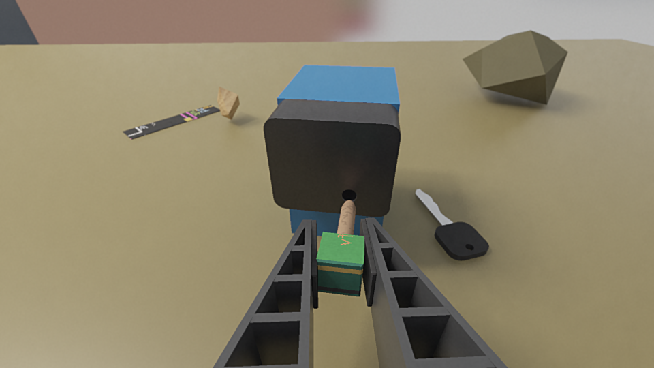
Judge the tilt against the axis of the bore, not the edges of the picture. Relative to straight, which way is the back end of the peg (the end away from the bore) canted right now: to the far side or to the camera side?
Camera side
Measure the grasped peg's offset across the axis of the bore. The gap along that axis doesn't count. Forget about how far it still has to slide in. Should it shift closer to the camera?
Yes
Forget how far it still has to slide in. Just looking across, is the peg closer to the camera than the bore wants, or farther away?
farther away
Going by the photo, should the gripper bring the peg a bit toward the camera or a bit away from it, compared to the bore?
A bit toward the camera, 1 mm.
